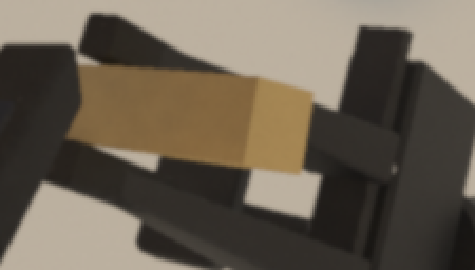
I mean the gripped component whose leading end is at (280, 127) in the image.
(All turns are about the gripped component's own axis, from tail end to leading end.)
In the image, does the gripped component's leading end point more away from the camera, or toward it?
toward

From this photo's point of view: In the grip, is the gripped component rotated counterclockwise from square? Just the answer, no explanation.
yes

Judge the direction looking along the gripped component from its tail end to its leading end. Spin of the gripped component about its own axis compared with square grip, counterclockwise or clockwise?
clockwise
